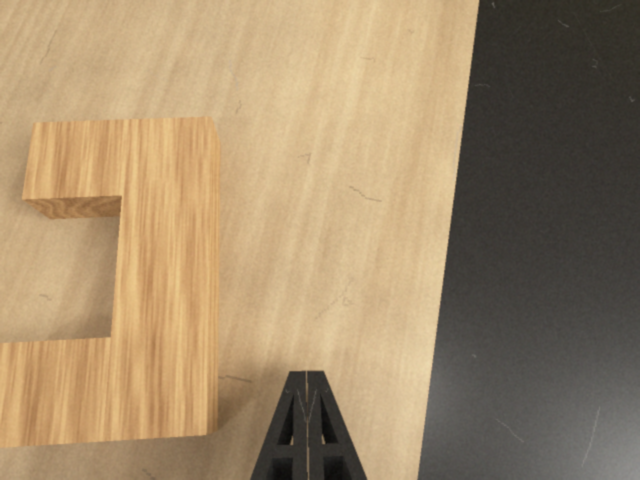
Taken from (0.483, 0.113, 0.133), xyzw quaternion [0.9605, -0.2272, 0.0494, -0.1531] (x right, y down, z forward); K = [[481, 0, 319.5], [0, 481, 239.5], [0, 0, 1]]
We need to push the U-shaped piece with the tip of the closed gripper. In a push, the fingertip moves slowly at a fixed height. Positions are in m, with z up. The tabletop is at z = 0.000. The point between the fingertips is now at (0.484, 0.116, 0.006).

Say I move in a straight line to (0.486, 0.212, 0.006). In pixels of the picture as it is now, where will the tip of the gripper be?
(172, 93)

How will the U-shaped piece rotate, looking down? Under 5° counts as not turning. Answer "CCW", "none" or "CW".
CCW
